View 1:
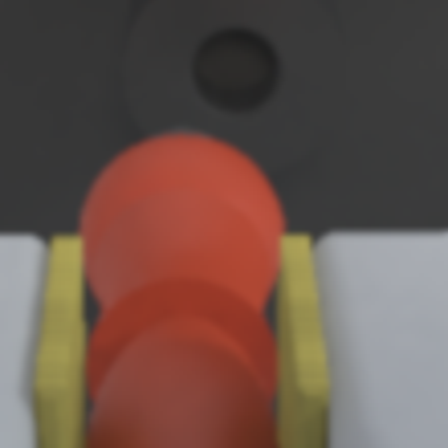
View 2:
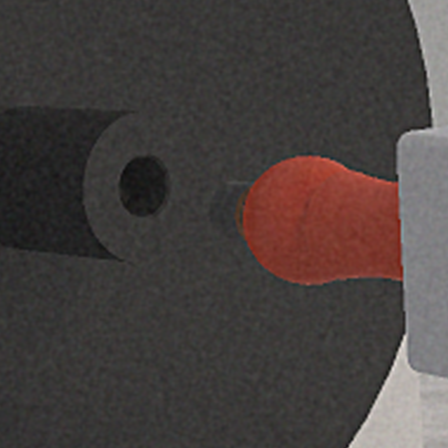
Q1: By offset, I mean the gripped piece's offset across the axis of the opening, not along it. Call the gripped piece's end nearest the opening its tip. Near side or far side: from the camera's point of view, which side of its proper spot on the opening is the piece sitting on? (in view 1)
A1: Far side
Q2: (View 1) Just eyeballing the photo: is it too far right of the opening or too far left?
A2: It's too far left.
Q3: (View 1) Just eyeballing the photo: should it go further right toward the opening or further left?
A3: It should go further right.
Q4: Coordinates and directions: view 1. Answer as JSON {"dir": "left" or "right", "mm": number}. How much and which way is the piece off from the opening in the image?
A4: {"dir": "left", "mm": 3.5}
